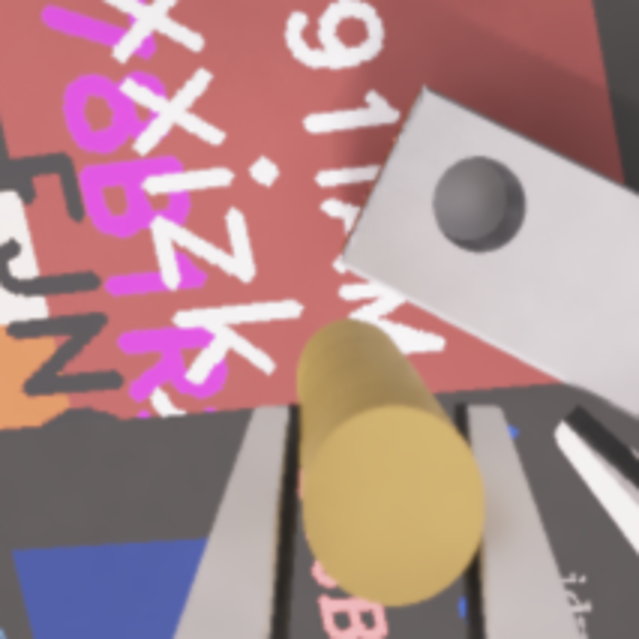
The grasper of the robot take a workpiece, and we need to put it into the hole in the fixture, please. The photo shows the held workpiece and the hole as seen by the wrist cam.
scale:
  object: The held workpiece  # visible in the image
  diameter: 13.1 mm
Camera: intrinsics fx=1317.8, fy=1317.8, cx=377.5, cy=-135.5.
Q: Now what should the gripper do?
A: Swing the workpiece's tail end 4 degrees to the left, pivoting on its tip. Move the workpiece 18.4 mm to the right and 18.5 mm toward the top of the picture. Then guide it straight in.
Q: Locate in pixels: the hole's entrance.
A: [479, 204]
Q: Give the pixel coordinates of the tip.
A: [351, 375]
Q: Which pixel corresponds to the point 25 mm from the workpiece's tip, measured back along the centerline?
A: [363, 409]
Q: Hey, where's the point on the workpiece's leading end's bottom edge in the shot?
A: [351, 433]
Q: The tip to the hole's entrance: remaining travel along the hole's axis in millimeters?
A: Can't tell exactly from nearly end-on: about 19 to 40 mm. A look from the side would settle it.
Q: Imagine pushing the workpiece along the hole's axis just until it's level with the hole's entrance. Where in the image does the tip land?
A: [356, 333]
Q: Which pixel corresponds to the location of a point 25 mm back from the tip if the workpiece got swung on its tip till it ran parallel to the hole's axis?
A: [346, 415]
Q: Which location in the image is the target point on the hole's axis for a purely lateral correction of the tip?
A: [502, 215]
